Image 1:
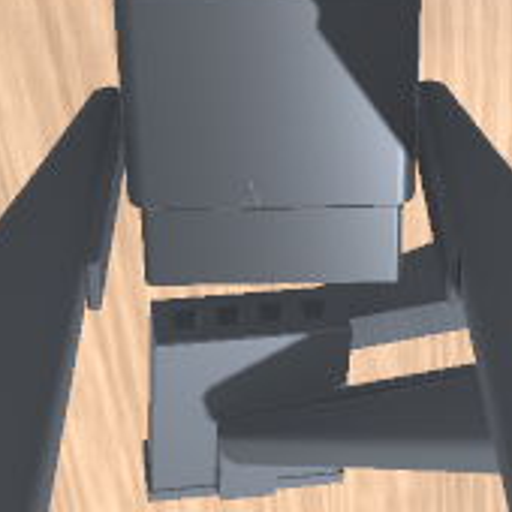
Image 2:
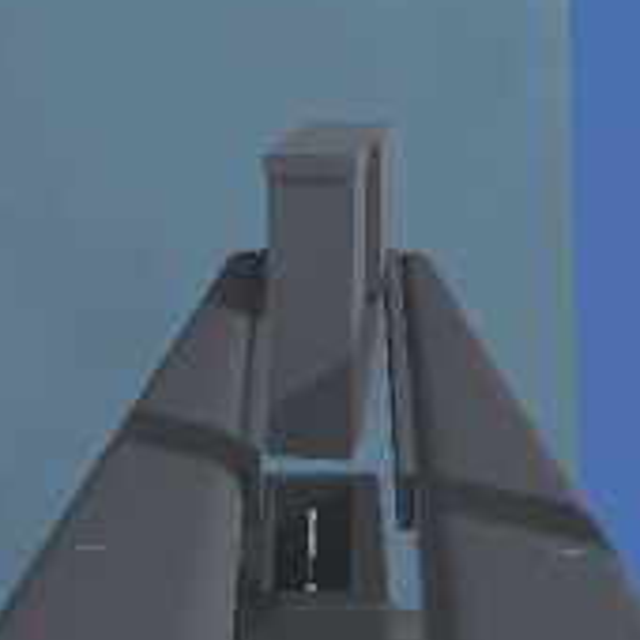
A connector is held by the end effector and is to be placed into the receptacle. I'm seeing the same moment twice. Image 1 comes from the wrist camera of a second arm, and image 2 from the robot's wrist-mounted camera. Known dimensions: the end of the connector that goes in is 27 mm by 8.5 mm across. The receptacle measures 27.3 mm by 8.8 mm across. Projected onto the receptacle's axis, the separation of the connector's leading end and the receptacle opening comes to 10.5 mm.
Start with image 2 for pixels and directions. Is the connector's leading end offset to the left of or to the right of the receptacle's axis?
Right
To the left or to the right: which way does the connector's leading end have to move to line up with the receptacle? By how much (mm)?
1.7 mm left
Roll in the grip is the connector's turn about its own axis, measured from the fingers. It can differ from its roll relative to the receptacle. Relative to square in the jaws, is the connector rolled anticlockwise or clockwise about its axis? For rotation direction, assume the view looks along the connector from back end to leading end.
Clockwise
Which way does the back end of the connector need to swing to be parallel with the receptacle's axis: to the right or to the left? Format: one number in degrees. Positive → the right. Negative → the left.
0
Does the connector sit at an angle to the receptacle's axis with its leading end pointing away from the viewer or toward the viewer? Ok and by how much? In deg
4° toward
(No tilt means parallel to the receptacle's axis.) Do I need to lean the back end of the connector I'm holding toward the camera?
Yes.
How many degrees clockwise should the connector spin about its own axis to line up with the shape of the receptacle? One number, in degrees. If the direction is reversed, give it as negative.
-8
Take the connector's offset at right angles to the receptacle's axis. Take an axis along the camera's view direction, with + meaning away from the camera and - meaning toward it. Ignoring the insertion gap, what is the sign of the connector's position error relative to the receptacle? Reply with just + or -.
+
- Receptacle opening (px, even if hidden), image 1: [272, 245]
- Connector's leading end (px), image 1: [250, 313]
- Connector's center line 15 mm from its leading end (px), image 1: [246, 393]
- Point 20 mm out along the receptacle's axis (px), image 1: [274, 354]
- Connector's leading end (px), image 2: [328, 421]
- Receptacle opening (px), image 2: [311, 532]
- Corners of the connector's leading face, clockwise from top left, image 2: [309, 385], [384, 389], [351, 462], [265, 457]
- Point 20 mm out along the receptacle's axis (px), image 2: [312, 340]
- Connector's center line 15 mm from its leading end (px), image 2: [329, 277]
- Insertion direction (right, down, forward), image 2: [-0.01, 1.00, 0.05]
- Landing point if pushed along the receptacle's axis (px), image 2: [327, 520]
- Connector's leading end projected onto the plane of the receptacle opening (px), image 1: [248, 254]
